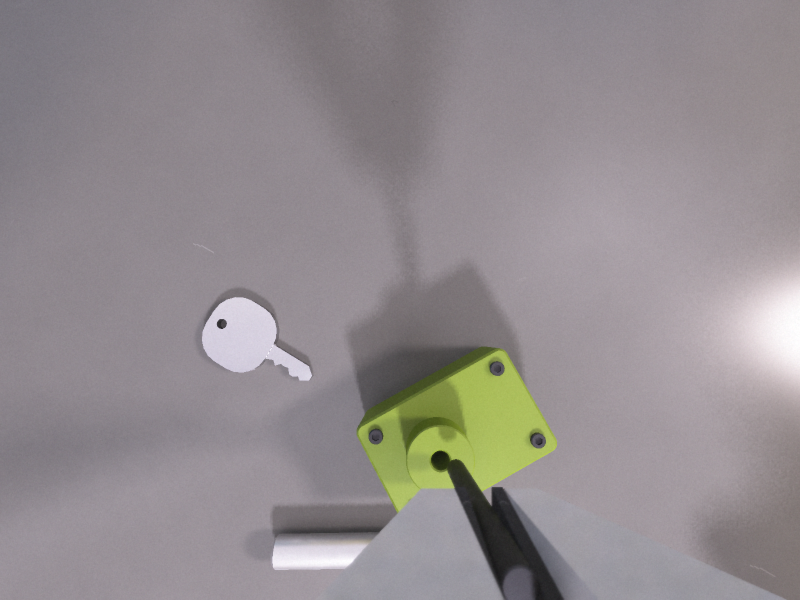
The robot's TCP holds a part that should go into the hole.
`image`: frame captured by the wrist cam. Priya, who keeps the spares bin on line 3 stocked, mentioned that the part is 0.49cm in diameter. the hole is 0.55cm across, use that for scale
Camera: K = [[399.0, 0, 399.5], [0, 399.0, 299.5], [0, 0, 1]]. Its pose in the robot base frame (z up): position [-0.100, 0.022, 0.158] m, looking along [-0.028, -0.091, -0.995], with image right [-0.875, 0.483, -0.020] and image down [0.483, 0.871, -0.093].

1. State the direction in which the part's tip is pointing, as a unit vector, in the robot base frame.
[0.05, 0.05, -1.00]
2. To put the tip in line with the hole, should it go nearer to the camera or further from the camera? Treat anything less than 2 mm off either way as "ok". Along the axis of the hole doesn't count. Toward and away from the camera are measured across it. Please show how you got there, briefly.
Tip at (456, 468), hole at (440, 460)
Gap along the axis ≈ 6.3 mm
Pushed straight in, it lands at (453, 461)
Its miss has a component of 4.3 px further from the camera
Scale that way ≈ 3.61 px/mm
Offset = 4.3 / 3.61 = 1.2 mm
Final answer: ok
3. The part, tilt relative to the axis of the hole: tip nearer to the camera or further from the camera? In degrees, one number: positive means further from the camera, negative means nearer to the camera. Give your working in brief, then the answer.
If it were straight, the part would be seen about 19° from end-on
It's seen about 15° from end-on
Its back end leans 19 - 15 = 4° nearer to the camera, so its tip points further from the camera
Final answer: 4
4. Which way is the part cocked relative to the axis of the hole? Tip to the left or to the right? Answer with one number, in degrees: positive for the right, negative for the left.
-2
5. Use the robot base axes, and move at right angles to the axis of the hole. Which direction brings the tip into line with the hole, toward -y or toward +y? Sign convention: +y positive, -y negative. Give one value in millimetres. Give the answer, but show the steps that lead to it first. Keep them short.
Move to the right ≈ -3.5 mm, along [-0.98, 0.20, 0.00]
Move further from the camera ≈ -1.2 mm, along [0.20, 0.98, 0.00]
y: -3.5 × 0.2 + -1.2 × 0.98 = -1.9 mm
Final answer: -1.9
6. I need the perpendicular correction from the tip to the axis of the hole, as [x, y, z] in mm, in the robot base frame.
[3.2, -1.8, 0.0]
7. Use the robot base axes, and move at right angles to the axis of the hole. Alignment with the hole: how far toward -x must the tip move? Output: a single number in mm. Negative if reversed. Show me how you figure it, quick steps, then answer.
Move to the right ≈ -3.5 mm, along [-0.98, 0.20, 0.00]
Move further from the camera ≈ -1.2 mm, along [0.20, 0.98, 0.00]
x: -3.5 × -0.98 + -1.2 × 0.2 = 3.2 mm
Final answer: -3.2
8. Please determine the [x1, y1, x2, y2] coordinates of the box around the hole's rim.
[431, 451, 450, 470]
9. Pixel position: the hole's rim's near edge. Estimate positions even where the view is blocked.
(437, 451)
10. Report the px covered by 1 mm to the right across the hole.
3.5
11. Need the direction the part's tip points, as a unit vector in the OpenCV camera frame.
[0.00, 0.16, 0.99]
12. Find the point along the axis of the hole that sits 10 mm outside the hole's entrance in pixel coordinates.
(443, 472)
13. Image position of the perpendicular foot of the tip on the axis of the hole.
(442, 468)
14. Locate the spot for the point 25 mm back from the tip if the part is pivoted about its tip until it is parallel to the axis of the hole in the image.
(470, 507)
